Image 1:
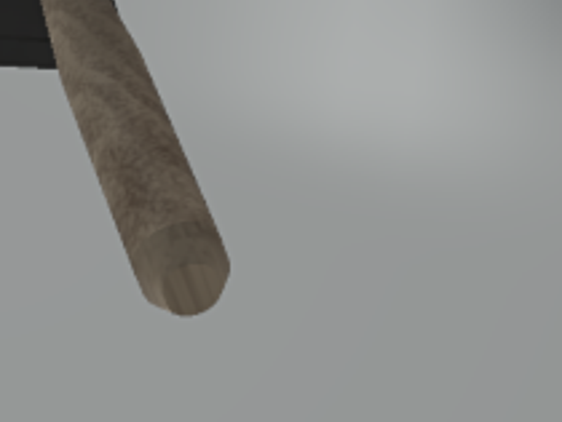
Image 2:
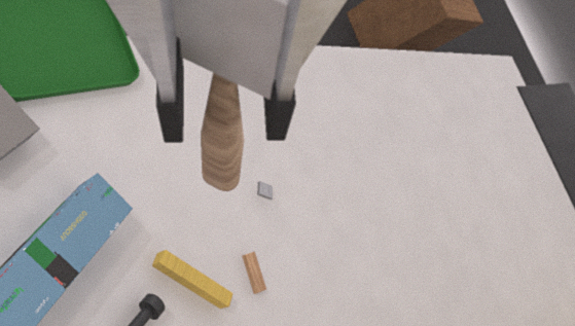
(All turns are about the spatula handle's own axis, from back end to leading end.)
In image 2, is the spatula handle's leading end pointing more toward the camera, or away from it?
away
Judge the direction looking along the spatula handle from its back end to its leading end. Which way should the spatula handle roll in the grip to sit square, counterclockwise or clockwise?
counterclockwise
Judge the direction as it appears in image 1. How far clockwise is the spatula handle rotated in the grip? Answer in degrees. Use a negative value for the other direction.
-30
